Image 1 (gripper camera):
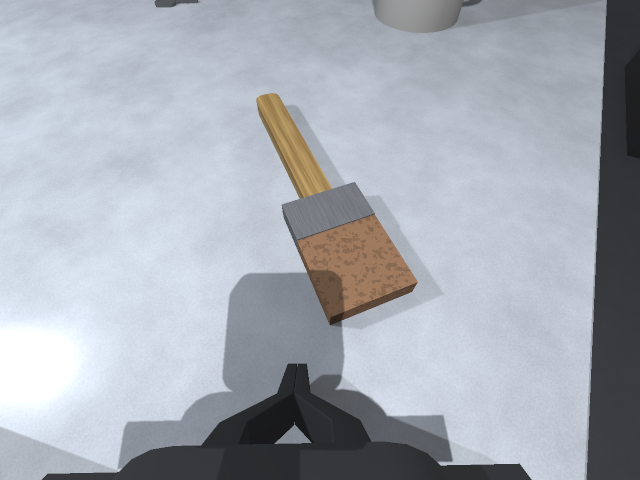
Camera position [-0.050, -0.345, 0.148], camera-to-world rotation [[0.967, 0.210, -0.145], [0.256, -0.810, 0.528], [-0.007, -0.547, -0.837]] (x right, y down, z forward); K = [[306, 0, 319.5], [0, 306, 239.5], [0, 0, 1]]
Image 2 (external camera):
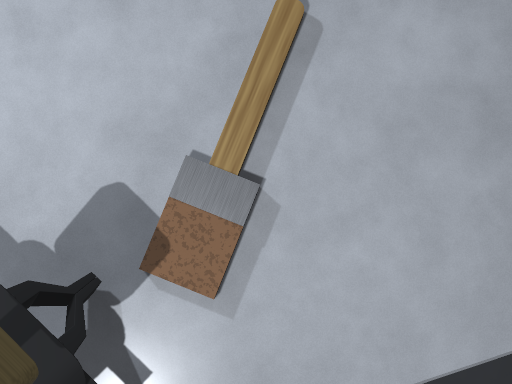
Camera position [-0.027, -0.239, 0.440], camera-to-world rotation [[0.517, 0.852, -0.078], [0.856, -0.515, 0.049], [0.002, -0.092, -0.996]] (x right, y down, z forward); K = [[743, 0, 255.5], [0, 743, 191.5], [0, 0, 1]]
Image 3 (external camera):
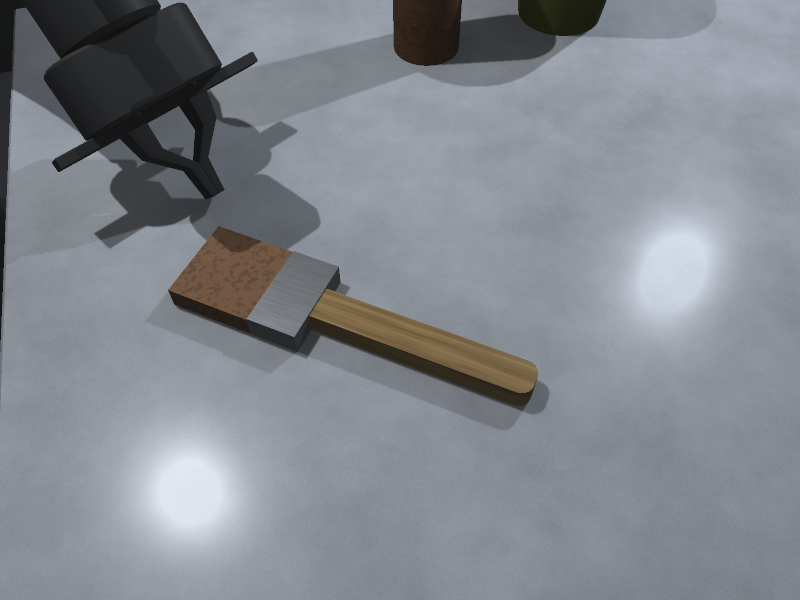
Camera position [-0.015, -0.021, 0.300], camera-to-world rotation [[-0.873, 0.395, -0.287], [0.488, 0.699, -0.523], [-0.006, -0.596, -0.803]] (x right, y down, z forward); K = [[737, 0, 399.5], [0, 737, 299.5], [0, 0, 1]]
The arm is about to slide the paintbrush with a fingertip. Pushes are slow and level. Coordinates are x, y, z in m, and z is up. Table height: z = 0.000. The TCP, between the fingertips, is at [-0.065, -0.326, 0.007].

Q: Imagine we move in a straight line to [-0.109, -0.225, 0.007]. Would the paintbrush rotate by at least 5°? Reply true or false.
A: false

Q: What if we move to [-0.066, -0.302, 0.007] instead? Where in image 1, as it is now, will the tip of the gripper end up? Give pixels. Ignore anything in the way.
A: [312, 322]

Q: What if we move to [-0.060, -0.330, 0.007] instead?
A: [307, 390]

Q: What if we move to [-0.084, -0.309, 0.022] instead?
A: [264, 317]
